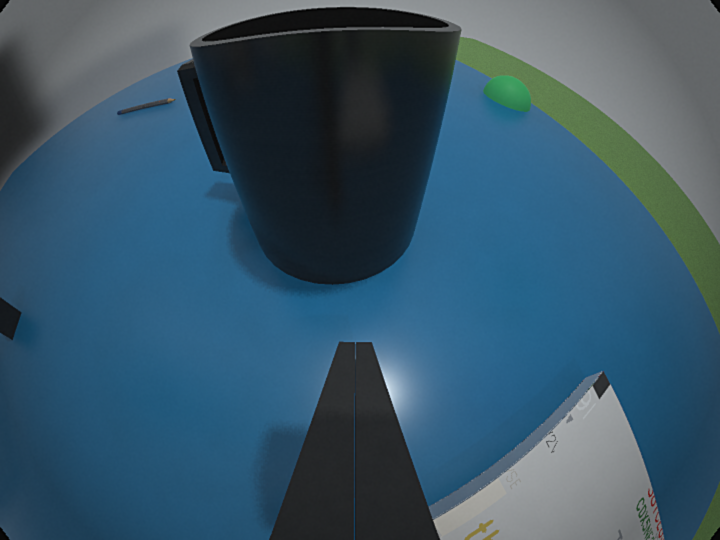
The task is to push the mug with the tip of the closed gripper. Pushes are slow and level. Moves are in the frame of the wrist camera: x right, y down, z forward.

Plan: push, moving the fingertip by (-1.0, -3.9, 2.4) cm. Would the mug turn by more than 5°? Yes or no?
No
